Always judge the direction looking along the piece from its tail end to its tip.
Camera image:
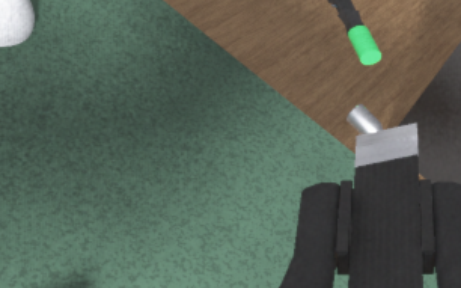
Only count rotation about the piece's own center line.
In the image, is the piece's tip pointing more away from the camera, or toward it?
away
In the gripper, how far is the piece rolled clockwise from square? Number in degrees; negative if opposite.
-14
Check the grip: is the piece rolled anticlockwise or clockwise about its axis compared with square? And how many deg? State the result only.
14 degrees anticlockwise
